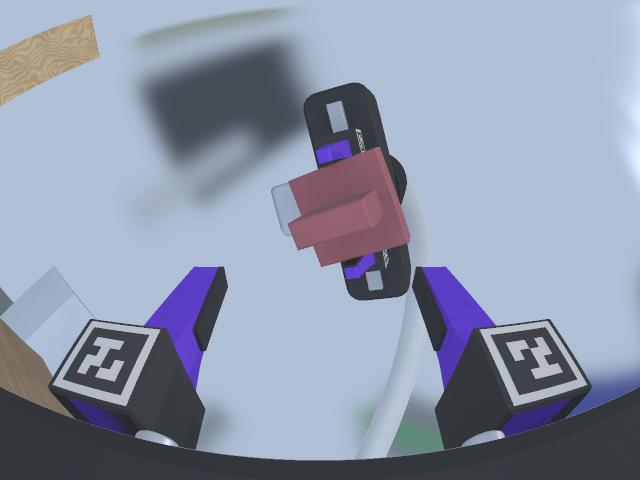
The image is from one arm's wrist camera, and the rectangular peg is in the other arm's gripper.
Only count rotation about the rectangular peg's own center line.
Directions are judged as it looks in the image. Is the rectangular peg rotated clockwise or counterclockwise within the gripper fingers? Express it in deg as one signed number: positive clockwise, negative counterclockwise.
-8
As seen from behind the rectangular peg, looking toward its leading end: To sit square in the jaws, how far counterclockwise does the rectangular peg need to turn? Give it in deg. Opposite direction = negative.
8
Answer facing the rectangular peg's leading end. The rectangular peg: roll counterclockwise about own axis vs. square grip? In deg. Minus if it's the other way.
8
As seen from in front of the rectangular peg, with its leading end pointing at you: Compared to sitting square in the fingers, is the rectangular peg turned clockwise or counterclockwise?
counterclockwise
